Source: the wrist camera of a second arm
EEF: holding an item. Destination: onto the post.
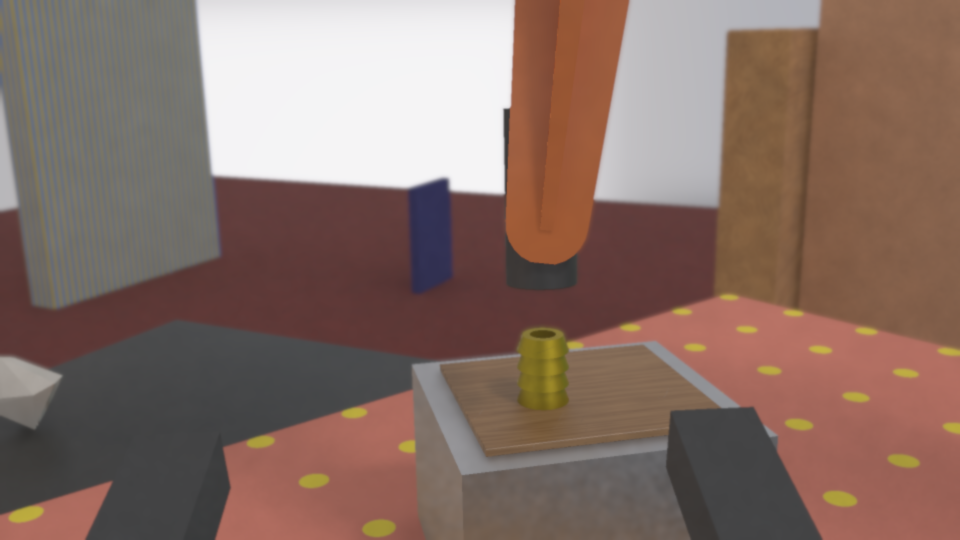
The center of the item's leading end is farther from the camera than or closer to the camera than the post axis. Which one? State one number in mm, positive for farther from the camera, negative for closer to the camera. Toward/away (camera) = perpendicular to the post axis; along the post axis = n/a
-25.6
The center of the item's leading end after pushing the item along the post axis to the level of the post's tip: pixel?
[541, 366]
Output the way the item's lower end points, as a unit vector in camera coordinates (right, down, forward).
[0.02, 0.99, 0.15]
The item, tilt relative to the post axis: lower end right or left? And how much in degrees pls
right, 0.5°
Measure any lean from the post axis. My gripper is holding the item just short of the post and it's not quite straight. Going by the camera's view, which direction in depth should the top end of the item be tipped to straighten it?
Toward the camera
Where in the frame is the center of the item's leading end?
[541, 284]
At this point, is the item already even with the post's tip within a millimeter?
no
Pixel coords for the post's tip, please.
[542, 334]
